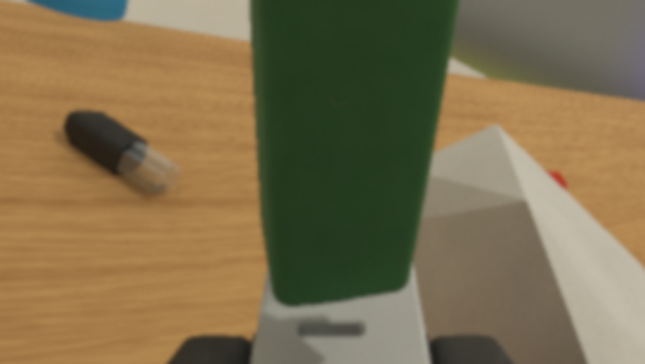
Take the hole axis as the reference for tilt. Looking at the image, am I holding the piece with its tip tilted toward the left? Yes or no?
Yes

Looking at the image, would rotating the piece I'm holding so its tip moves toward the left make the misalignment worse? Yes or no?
Yes

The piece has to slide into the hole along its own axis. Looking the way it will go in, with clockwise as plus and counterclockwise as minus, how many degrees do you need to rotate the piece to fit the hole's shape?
+11°

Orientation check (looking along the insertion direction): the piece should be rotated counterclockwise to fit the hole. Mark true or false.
False

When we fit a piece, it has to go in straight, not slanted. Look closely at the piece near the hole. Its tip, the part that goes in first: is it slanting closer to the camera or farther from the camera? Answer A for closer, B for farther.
B

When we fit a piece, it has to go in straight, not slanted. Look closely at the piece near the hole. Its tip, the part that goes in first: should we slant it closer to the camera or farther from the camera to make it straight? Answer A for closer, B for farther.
A

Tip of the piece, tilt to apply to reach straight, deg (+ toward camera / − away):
29°

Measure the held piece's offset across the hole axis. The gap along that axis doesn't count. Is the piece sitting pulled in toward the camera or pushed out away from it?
Pushed out away from the camera, 1.6 mm.
